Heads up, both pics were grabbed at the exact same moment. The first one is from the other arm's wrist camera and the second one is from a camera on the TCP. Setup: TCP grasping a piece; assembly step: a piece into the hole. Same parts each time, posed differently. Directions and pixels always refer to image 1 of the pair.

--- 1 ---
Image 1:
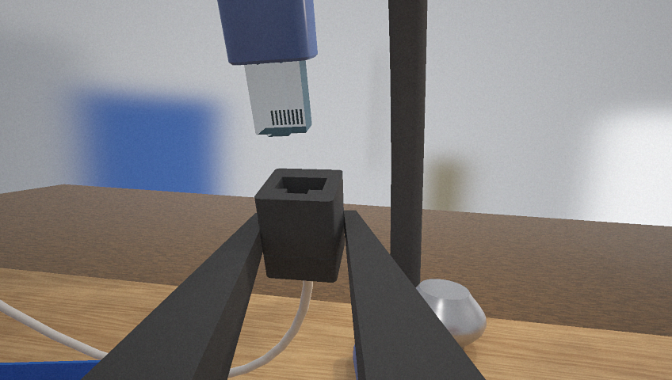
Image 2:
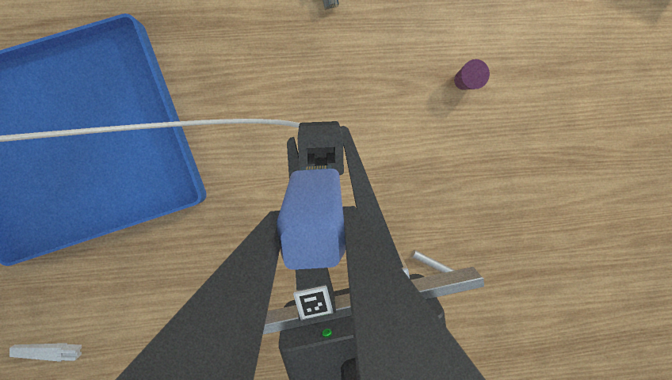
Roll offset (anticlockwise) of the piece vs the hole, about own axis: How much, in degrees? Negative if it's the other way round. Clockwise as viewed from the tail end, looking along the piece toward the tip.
1.8

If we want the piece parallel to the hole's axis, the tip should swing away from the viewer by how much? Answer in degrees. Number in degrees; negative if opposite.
2.8

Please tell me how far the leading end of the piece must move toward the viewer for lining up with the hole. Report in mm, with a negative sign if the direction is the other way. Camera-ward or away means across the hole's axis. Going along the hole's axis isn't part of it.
-1.9

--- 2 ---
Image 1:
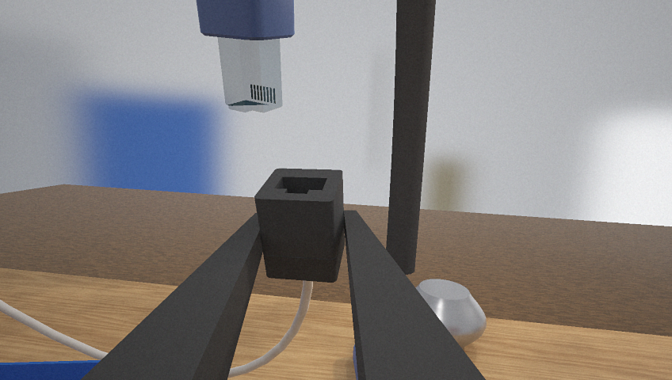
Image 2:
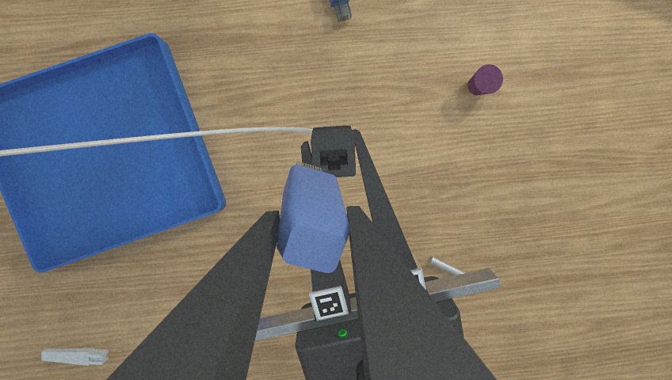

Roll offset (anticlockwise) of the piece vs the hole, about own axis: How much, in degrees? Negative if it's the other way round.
-22.4

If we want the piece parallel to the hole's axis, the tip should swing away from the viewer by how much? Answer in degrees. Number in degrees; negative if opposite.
-2.3

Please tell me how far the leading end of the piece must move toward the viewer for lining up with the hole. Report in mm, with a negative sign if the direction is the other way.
3.4
